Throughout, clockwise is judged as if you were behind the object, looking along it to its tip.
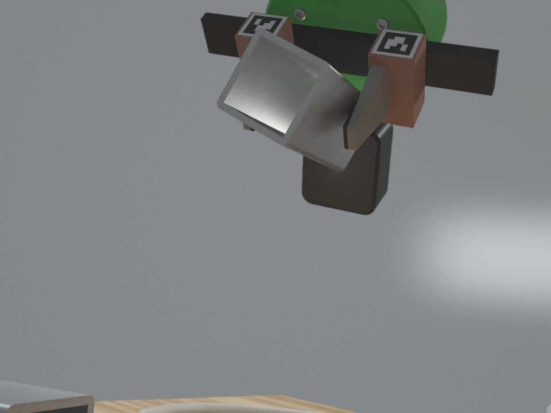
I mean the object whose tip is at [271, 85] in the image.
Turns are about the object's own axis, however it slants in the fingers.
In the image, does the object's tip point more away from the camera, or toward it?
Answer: Toward
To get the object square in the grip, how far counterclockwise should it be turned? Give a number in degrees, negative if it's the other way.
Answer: -18
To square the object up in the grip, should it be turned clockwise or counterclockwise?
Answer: Clockwise
